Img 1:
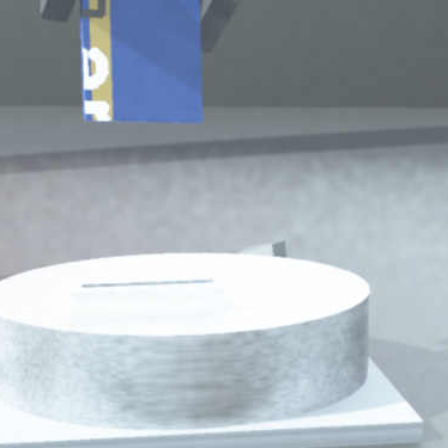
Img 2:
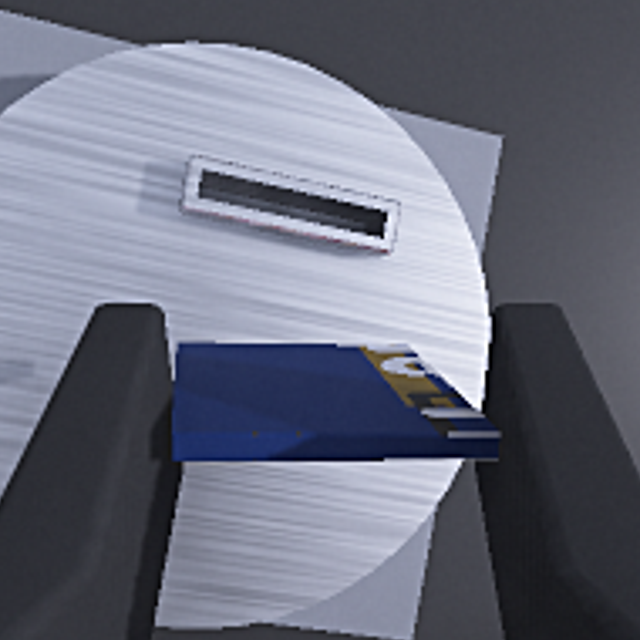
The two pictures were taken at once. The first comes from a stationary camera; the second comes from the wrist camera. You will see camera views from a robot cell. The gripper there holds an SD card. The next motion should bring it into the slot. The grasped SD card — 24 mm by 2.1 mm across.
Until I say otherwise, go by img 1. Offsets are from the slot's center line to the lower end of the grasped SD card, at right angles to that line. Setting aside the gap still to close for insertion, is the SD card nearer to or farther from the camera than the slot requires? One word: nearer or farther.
farther
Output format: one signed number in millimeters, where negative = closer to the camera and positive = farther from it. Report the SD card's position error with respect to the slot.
20.6
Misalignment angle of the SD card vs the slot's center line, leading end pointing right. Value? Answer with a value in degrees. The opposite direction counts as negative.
-1
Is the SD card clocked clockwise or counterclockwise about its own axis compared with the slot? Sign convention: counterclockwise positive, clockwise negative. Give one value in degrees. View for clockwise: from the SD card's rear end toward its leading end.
10
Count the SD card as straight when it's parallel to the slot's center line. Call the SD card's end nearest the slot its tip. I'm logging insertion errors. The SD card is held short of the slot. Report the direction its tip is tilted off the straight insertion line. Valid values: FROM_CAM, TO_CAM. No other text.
TO_CAM
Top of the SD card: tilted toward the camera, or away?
Away
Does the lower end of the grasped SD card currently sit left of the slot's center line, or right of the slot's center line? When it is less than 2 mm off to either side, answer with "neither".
neither
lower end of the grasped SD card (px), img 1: (143, 122)
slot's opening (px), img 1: (148, 283)
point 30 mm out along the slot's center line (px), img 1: (142, 125)
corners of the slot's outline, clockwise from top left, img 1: (81, 284), (213, 279), (215, 282), (81, 288)
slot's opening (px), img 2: (294, 204)
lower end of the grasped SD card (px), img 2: (293, 353)
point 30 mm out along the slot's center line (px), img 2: (344, 159)
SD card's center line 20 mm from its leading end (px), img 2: (319, 403)
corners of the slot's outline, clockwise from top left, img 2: (202, 168), (388, 211), (383, 238), (196, 197)
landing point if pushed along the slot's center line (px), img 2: (257, 354)
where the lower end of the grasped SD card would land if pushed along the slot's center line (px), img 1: (149, 263)
